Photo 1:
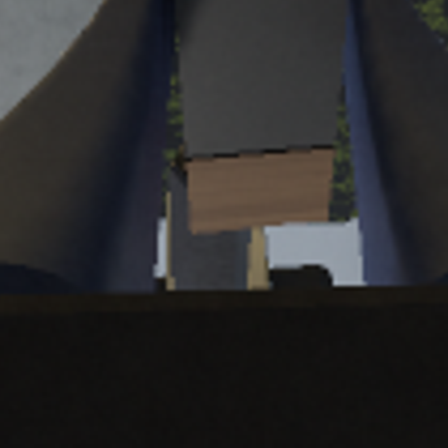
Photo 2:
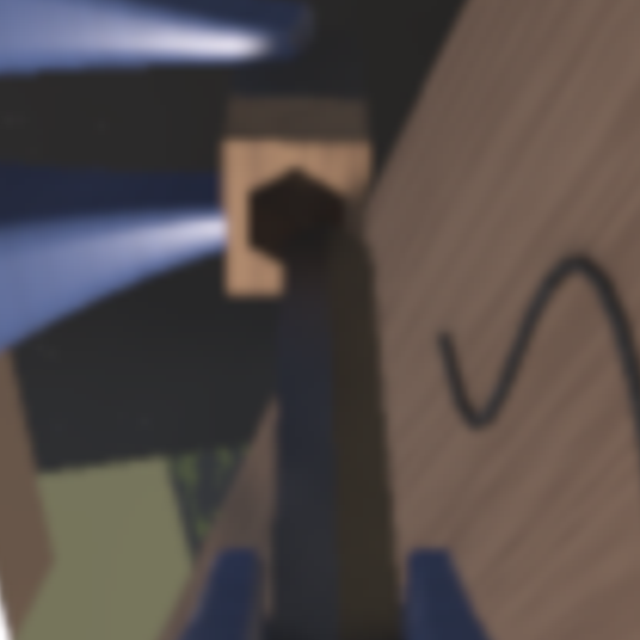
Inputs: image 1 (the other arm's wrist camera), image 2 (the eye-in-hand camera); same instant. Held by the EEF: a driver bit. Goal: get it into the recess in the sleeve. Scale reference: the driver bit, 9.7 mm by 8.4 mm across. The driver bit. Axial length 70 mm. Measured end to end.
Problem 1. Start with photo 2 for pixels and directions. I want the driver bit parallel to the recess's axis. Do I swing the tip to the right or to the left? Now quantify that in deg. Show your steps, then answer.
Tip at [325, 266]
50 mm back along its center line: [333, 597]
If it were straight, that would be at [327, 573]
The difference has a component of 6.3 px to the right
At about 15.13 px/mm, that's 6.3 / 15.13 = 0.4 mm
Its rear end leans asin(0.4 / 50) = 0° that way
Answer: 0 deg
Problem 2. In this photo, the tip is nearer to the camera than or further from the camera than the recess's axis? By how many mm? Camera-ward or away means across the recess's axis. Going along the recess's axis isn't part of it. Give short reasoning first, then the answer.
Photo 2: tip at [325, 266], recess at [296, 221]
Photo 1: tip at [213, 160], recess at [253, 176]
Let g be the gap along the axis, d the offset away from photo 2's camera, and s the offset to the right in photo 2
s ≈ 2.8 mm
In photo 2 it looks 3.9 mm out along the axis: 0.37 g + 0.93 d - 0.03 s = 3.9
In photo 1 it looks -1.7 mm out along the axis: 0.57 g + 0.09 d - 0.82 s = -1.7
Solving: g = 0.4 mm, d = 4.1 mm
Answer: 4.1 mm further
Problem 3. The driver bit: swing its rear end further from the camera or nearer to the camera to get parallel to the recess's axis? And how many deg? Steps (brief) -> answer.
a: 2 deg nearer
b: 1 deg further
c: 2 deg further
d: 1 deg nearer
If it were straight, the driver bit would be seen about 23° from end-on
It's seen about 25° from end-on
Its rear end leans 25 - 23 = 2° further from the camera, so its tip points nearer to the camera
Answer: a
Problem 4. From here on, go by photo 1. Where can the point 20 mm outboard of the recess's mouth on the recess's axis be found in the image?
[253, 271]
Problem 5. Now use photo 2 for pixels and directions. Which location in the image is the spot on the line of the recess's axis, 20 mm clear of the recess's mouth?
[292, 315]
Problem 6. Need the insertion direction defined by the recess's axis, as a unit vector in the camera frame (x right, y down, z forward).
[-0.05, -0.60, 0.80]
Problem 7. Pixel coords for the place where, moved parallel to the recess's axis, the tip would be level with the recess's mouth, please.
[325, 265]
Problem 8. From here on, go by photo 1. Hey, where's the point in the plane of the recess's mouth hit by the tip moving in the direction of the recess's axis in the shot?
[213, 158]
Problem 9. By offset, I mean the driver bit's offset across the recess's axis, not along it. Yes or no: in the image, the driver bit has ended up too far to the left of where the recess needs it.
Yes
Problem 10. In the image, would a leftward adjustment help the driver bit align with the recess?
No
